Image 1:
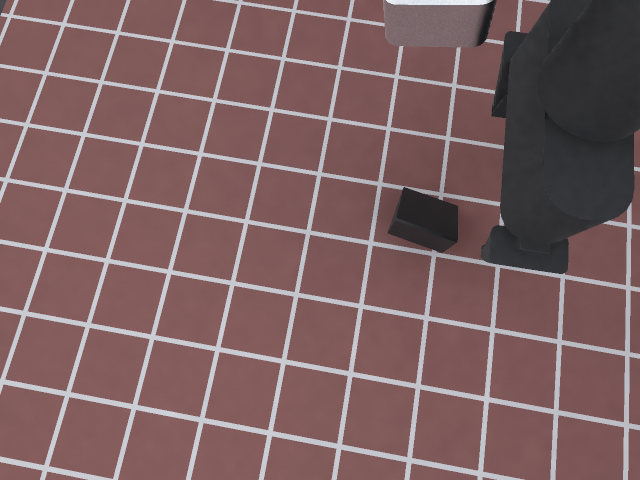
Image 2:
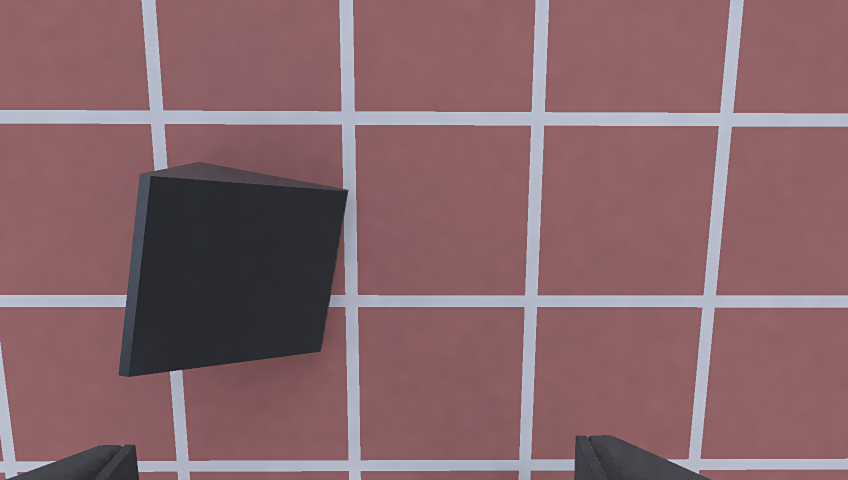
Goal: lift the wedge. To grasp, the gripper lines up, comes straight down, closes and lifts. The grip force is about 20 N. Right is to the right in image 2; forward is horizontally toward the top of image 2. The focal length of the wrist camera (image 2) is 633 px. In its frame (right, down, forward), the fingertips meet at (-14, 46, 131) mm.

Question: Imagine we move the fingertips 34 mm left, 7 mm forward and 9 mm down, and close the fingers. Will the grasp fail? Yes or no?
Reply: Yes

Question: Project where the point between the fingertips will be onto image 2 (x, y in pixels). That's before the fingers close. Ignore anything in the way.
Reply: (205, 411)

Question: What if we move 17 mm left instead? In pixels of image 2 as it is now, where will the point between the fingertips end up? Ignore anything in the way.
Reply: (274, 463)

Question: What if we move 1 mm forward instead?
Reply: (357, 459)

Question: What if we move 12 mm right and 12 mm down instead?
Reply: (416, 434)

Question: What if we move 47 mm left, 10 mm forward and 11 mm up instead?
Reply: (99, 447)

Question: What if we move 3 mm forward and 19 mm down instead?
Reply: (364, 407)
